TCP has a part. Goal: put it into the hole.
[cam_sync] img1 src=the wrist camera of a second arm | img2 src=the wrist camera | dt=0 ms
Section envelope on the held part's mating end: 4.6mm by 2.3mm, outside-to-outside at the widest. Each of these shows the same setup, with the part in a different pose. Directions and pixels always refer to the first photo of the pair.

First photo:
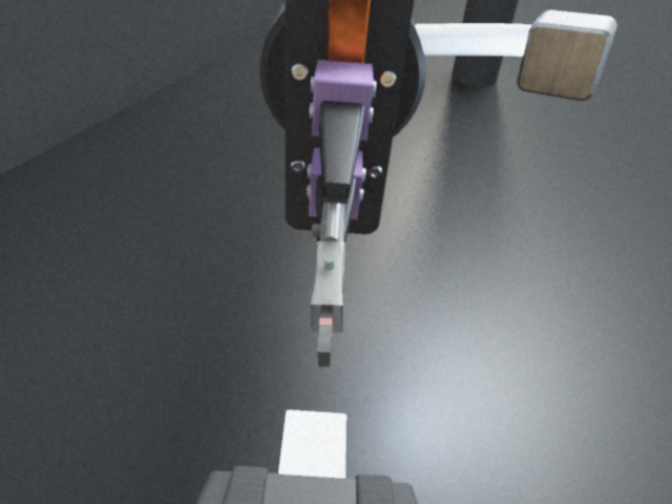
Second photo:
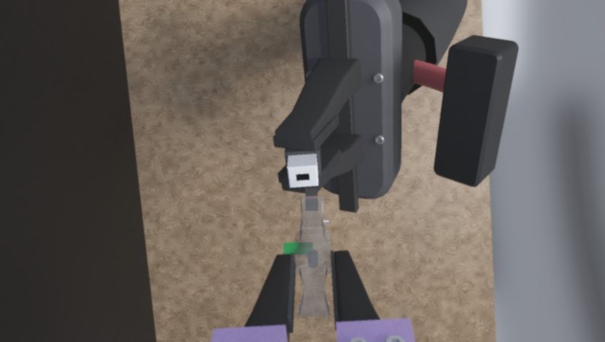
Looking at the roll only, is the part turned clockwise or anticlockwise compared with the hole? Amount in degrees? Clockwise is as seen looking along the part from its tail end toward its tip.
4 degrees clockwise

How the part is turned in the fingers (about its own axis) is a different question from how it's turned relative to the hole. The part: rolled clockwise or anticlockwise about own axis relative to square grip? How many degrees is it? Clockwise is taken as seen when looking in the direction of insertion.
4 degrees clockwise

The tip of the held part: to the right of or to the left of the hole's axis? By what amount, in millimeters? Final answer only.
1 mm right

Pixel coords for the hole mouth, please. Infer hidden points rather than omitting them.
[315, 430]

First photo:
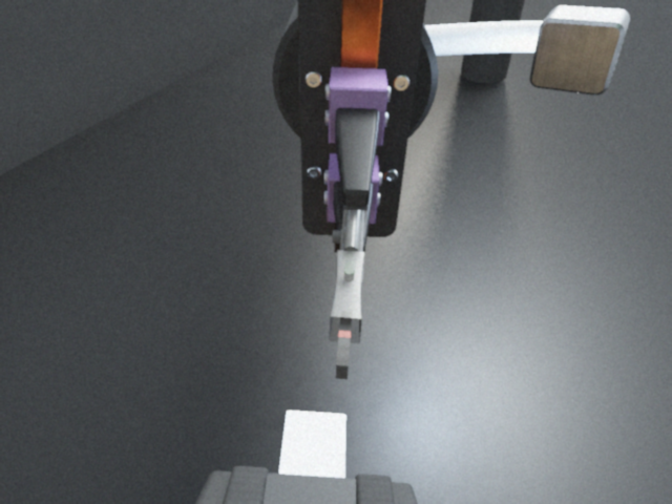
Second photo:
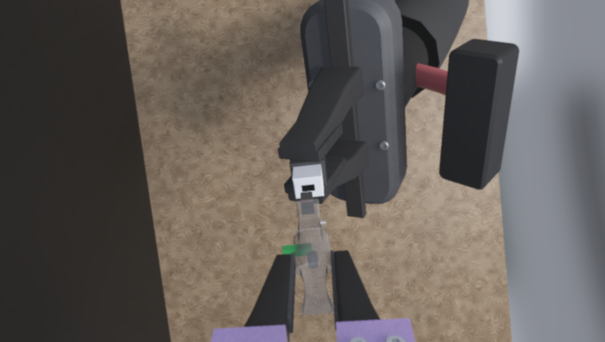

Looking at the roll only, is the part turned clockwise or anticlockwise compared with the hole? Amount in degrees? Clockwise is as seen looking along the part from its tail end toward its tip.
2 degrees clockwise

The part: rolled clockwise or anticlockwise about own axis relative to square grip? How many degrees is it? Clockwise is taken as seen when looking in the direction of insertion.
0 degrees

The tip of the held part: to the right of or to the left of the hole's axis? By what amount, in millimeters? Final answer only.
4 mm right

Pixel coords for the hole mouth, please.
[315, 430]

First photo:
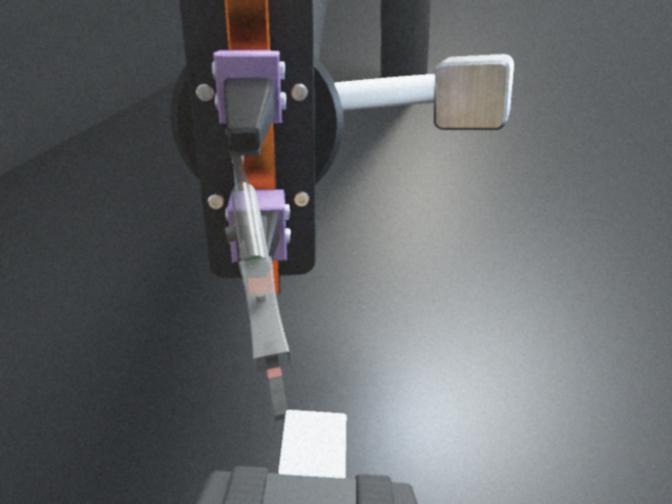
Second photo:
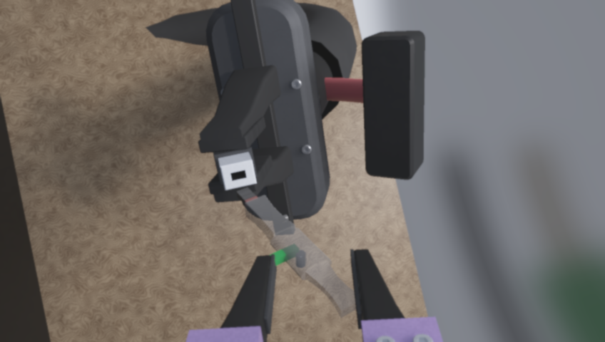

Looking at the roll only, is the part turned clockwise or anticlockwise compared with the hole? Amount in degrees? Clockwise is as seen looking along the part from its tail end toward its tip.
3 degrees clockwise

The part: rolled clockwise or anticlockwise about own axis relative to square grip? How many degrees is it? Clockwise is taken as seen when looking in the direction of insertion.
7 degrees clockwise

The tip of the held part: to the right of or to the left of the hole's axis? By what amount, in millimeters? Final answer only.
6 mm left

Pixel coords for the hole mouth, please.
[315, 430]

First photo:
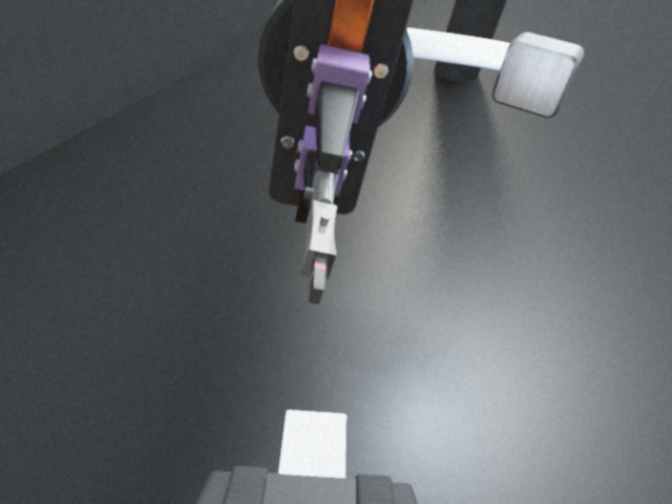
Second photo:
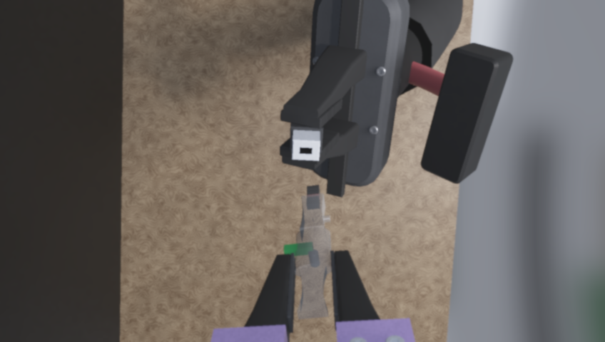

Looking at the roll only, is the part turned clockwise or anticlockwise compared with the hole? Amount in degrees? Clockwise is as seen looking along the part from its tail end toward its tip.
11 degrees anticlockwise

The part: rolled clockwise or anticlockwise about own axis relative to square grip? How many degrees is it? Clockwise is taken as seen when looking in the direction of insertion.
3 degrees anticlockwise

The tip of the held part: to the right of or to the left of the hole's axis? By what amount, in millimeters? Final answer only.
2 mm left

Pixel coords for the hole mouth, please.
[315, 430]

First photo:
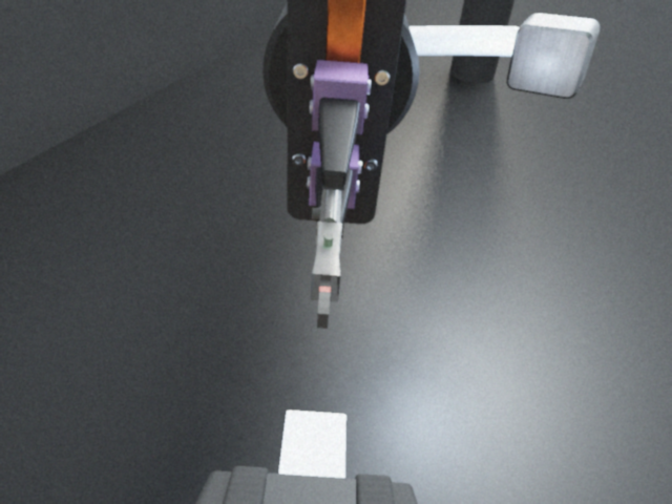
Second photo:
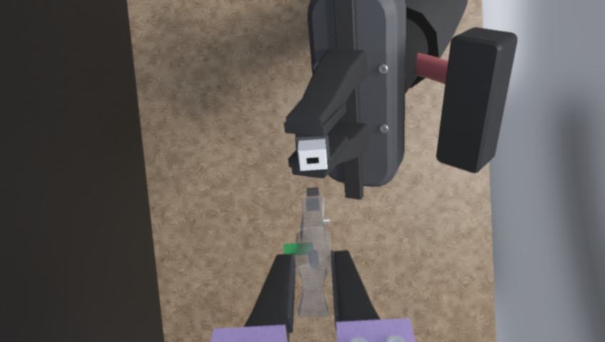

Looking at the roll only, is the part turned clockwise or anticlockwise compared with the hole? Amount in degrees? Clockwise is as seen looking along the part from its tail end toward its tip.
0 degrees

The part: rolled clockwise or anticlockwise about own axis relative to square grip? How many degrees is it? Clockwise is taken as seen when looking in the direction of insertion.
0 degrees

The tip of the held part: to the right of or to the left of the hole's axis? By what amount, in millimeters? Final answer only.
0 mm

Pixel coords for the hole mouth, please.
[315, 430]

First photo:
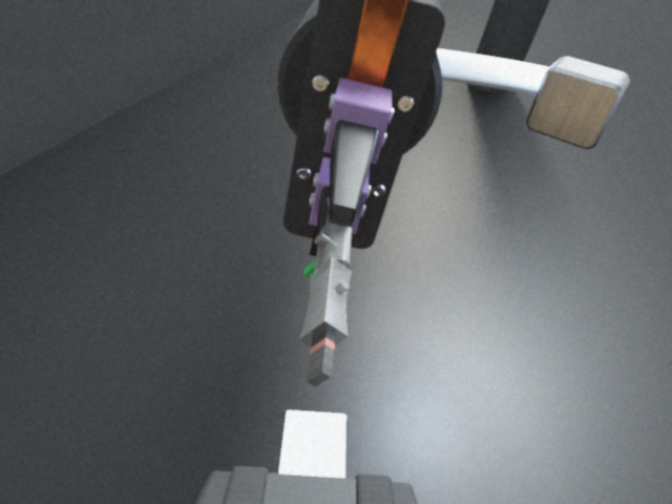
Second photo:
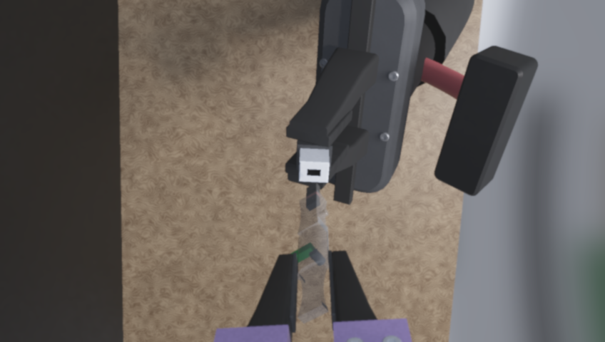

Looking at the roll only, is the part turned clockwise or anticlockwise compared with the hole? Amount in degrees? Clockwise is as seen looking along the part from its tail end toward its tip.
38 degrees anticlockwise

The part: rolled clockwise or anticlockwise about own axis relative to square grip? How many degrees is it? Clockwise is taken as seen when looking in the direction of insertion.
31 degrees anticlockwise

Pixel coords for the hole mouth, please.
[315, 430]
